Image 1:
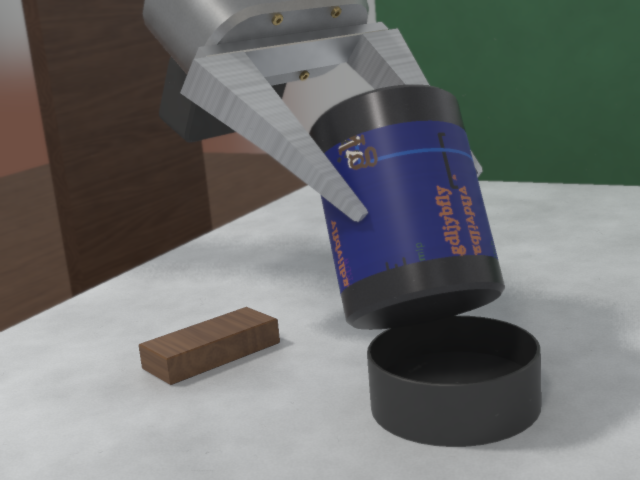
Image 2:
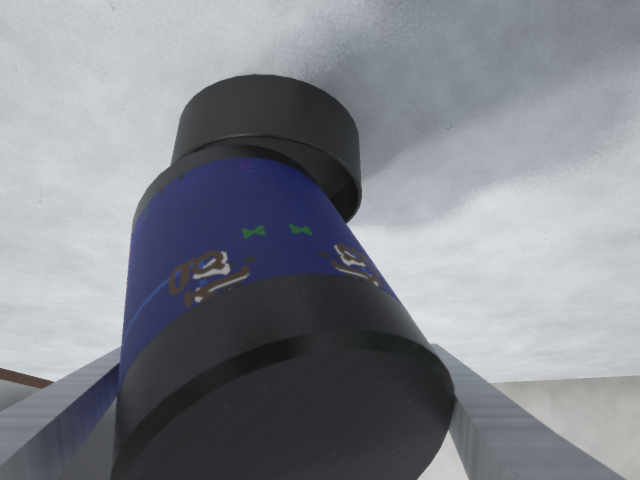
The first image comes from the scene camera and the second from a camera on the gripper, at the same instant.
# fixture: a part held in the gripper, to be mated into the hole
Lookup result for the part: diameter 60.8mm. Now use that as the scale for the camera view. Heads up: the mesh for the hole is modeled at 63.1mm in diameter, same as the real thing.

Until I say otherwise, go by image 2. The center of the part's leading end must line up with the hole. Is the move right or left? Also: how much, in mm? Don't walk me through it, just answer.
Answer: Right, 9.0 mm
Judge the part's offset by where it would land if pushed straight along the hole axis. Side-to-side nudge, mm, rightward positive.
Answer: 9.0 mm
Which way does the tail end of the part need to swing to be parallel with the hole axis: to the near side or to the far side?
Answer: Far side
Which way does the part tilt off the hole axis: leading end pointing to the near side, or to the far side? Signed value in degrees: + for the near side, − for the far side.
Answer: -30
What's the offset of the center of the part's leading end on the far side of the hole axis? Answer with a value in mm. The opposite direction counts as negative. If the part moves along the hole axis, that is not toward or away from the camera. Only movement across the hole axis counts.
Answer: -3.8
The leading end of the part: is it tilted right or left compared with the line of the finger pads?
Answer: Left
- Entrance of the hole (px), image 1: (452, 346)
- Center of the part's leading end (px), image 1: (426, 310)
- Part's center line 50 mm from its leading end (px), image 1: (398, 187)
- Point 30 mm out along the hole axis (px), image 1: (449, 272)
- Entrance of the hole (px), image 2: (266, 200)
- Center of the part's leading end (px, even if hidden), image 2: (235, 234)
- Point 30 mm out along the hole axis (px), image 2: (260, 280)
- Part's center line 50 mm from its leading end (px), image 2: (268, 347)
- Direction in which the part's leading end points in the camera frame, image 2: [-0.30, -0.52, 0.80]
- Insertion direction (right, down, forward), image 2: [0.00, -0.88, 0.48]
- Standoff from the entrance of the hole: 16.5 mm
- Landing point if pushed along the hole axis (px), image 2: (240, 191)
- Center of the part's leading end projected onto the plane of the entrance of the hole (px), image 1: (428, 351)
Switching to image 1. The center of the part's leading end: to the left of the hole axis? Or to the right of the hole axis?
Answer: Left
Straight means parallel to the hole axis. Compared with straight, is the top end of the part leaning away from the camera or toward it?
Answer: Away
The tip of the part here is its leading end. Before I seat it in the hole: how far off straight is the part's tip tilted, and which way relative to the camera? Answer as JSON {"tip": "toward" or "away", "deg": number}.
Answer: {"tip": "toward", "deg": 31}
